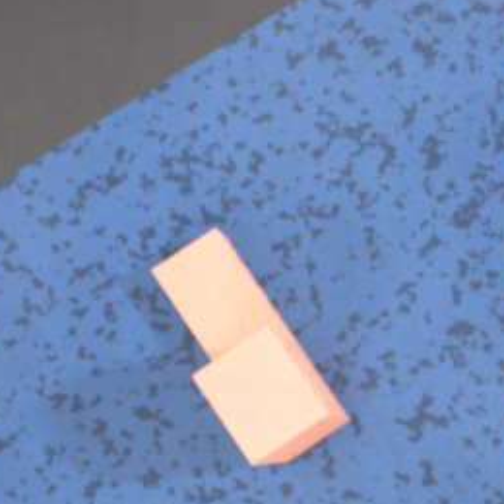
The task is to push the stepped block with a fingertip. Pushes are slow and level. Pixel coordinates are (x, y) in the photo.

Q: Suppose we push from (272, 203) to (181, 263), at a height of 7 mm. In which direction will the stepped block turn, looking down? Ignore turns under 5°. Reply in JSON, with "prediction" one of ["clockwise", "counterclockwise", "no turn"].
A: {"prediction": "counterclockwise"}
